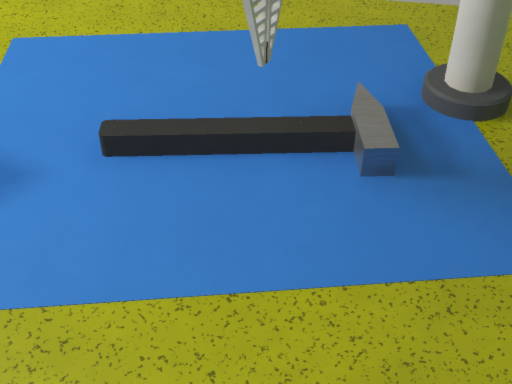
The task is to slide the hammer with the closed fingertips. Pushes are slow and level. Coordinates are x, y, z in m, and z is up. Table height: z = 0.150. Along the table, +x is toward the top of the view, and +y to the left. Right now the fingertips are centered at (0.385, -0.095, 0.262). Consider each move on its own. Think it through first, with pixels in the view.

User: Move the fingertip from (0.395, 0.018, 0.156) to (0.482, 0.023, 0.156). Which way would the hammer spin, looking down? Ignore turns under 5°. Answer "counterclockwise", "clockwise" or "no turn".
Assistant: Center of mass: (353, 132)
Path: (134, 165) to (143, 113)
Looking along the push, its line passes 0.200 m left of the center of mass.
Pushing on the left turns it clockwise.
Answer: clockwise

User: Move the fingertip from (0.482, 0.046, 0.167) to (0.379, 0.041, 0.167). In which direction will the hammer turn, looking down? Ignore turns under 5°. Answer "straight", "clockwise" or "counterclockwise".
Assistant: Center of mass: (353, 132)
Path: (118, 103) to (103, 166)
Looking along the push, its line passes 0.224 m right of the center of mass.
Pushing on the right turns it counterclockwise.
Answer: counterclockwise

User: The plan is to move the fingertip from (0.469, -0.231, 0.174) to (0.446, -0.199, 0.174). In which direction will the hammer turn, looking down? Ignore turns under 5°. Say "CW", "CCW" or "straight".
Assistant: Center of mass: (353, 132)
Path: (402, 106) to (372, 118)
Looking along the push, its line passes 0.003 m left of the center of mass.
That leaves almost no lever to turn it.
Answer: straight
